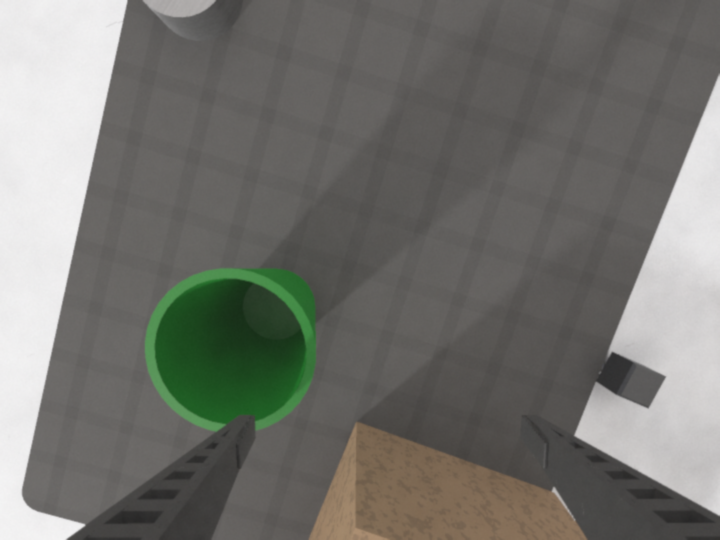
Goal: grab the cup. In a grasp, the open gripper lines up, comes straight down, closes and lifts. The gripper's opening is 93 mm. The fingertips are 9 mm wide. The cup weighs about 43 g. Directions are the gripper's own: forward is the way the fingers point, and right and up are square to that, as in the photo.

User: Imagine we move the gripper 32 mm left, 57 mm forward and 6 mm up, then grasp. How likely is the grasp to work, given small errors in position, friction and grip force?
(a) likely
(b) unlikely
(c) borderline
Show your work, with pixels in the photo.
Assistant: Open fingertips: [221, 354] and [407, 354]
Their height above the table: 29 mm
Way in: a finger hits the cup at [170, 390].
Answer: b

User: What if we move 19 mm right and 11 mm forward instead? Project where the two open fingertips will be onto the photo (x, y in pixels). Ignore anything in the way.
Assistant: [312, 410] and [556, 410]

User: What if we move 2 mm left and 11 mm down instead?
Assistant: [250, 456] and [512, 456]
